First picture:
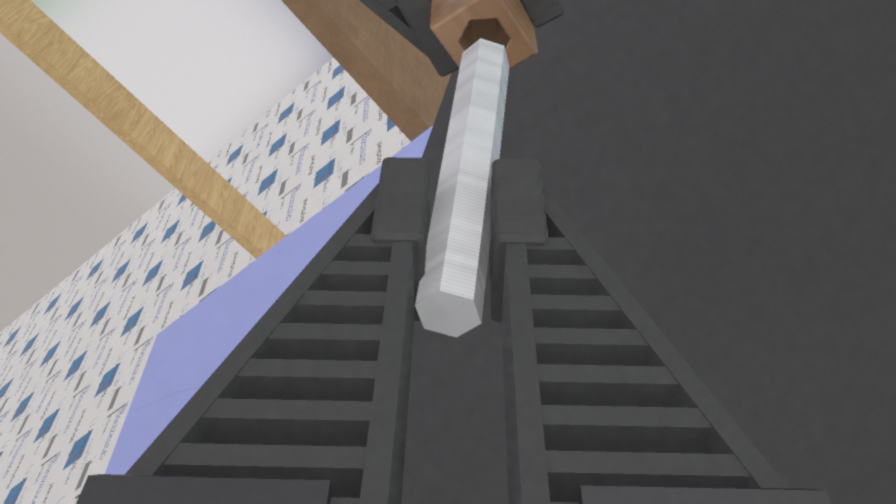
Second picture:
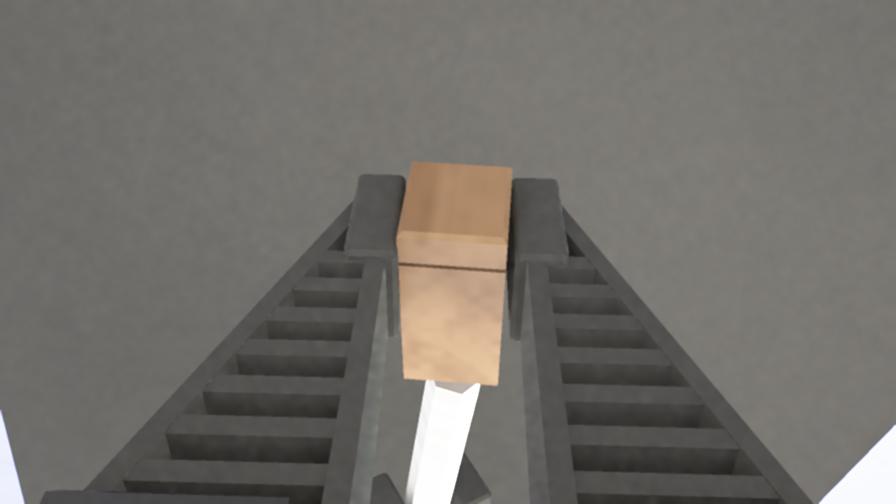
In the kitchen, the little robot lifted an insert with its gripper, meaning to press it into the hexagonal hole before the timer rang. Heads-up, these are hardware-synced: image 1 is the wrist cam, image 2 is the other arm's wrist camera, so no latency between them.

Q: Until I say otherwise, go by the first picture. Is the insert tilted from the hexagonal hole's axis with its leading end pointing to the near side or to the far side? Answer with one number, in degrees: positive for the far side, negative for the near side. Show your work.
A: If it were straight, the insert would be seen about 26° from end-on
It's seen about 31° from end-on
Its back end leans 31 - 26 = 5° to the far side, so its leading end points to the near side
Final answer: -5
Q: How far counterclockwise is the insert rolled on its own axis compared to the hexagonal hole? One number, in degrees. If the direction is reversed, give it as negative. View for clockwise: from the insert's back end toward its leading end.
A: -20
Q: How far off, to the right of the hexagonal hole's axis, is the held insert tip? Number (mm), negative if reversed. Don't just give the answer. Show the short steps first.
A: Leading end at (485, 60), hexagonal hole at (484, 41)
Gap along the axis ≈ 5.9 mm
Pushed straight in, it lands at (485, 42)
Its miss has a component of 0.5 px right
Scale that way ≈ 6.75 px/mm
Offset = 0.5 / 6.75 = 0.1 mm
Final answer: 0.1
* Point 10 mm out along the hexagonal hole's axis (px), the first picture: (485, 72)
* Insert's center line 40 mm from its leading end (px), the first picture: (457, 250)
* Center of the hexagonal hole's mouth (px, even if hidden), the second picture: (455, 344)
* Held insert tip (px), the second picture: (455, 372)
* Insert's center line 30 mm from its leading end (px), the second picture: (429, 488)
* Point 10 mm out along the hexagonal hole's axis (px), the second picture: (454, 392)
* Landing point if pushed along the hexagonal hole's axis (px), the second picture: (455, 343)
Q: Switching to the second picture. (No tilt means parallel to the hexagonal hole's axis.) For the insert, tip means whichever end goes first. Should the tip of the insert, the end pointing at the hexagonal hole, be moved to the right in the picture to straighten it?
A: No
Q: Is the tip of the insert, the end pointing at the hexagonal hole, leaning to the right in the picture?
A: Yes
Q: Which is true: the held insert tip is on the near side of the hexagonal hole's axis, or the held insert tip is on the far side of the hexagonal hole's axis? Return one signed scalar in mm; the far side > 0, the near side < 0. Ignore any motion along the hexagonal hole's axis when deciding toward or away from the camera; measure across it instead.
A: 0.1
